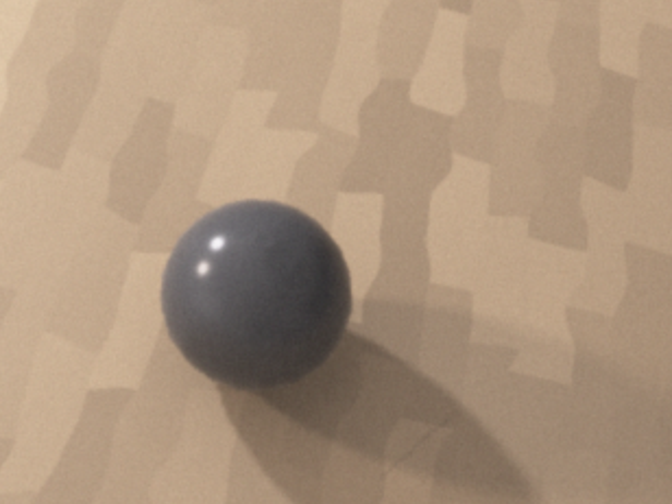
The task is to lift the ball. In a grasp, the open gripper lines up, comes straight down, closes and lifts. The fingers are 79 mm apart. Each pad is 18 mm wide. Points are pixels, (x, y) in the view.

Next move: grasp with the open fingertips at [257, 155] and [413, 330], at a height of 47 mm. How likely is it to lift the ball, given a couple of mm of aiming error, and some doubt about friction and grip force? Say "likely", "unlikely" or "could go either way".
unlikely
